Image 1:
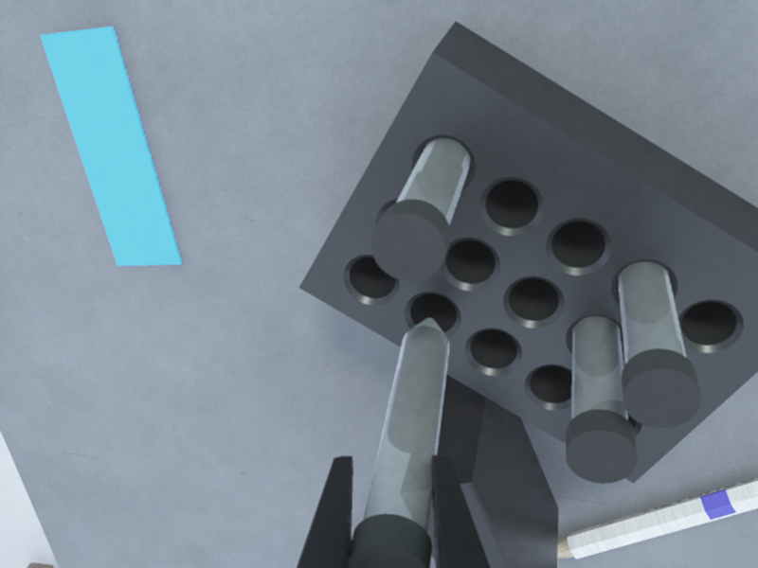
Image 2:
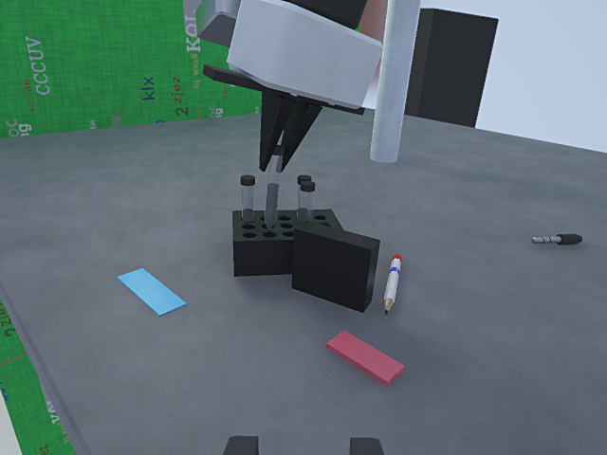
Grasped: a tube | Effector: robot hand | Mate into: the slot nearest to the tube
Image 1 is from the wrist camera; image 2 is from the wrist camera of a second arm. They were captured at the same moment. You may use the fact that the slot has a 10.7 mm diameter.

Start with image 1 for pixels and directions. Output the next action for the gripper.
Swing the tube's tail end 4° left, pivoting on its tip. Move the tube 0.8 mm away from the camera. Then push it straight in.
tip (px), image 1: (429, 322)
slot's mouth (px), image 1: (432, 316)
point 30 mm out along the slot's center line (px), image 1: (406, 398)
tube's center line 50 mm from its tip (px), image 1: (401, 488)
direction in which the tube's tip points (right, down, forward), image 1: [0.15, -0.49, 0.86]
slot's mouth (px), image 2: (269, 233)
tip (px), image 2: (269, 229)
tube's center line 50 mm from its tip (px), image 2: (274, 168)
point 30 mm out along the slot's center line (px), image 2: (270, 198)
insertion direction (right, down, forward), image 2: [-0.05, 0.91, 0.41]
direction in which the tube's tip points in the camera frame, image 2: [-0.11, 0.92, 0.37]
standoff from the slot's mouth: 3.9 mm
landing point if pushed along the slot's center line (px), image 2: (269, 233)
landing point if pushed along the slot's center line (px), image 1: (432, 313)
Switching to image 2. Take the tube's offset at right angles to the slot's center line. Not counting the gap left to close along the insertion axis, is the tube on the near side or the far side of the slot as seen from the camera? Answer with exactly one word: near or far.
far
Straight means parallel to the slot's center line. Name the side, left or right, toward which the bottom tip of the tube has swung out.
left
